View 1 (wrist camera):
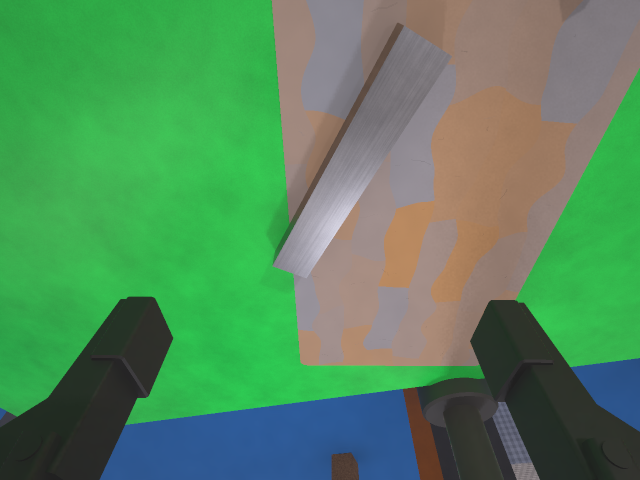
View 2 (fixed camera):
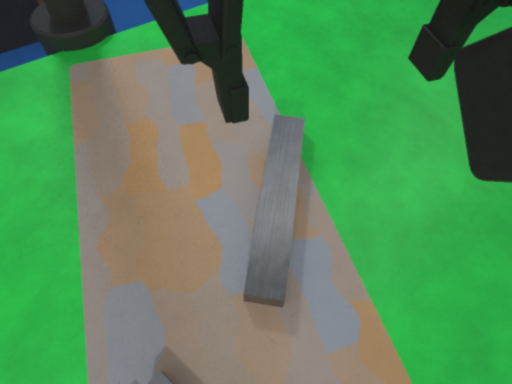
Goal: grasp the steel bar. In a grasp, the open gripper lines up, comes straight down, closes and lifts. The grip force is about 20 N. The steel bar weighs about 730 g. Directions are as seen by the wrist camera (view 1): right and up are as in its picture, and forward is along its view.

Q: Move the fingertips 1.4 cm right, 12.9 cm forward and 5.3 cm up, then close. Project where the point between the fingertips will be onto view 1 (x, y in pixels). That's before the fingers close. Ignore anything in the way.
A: (340, 199)

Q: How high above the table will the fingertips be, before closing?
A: 0.7 cm

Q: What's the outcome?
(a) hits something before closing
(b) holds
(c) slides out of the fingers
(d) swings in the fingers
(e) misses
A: d
